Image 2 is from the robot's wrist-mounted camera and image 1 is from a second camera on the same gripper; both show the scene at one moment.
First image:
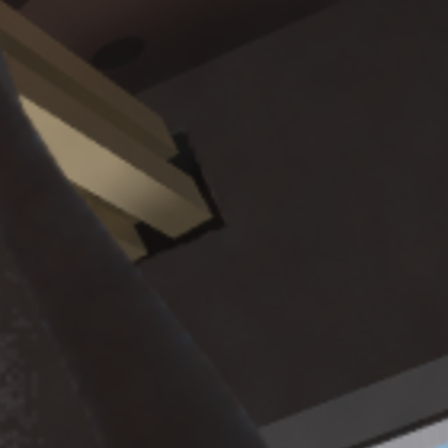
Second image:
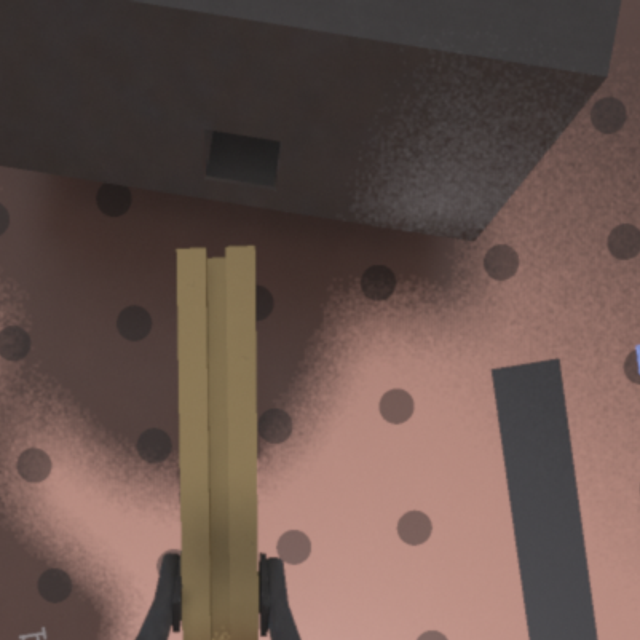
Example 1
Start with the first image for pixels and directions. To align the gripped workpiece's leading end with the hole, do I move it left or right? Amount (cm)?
left, 0.32 cm
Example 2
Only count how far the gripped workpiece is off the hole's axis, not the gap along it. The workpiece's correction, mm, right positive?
-3.2 mm
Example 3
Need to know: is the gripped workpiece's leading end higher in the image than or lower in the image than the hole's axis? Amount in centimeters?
lower, 0.88 cm
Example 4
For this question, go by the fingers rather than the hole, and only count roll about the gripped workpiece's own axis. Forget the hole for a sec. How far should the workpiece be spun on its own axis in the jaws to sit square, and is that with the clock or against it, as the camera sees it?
3 degrees with the clock
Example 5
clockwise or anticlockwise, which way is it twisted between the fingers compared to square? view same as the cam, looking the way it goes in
anticlockwise
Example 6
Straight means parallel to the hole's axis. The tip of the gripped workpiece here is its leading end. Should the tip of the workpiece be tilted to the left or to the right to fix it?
The tip should be tilted to the left.
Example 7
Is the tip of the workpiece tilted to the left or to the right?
The tip is tilted to the right.
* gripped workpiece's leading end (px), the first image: (135, 194)
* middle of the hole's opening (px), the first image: (153, 197)
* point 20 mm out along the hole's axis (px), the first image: (118, 152)
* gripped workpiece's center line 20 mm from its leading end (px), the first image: (68, 154)
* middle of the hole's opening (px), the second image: (240, 161)
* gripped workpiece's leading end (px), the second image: (218, 265)
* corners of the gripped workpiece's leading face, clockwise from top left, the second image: (176, 249), (254, 245), (255, 280), (185, 283)
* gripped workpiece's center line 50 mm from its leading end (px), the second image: (221, 512)
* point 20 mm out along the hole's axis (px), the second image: (226, 254)
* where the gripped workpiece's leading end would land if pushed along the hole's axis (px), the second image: (239, 131)
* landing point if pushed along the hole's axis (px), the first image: (180, 252)
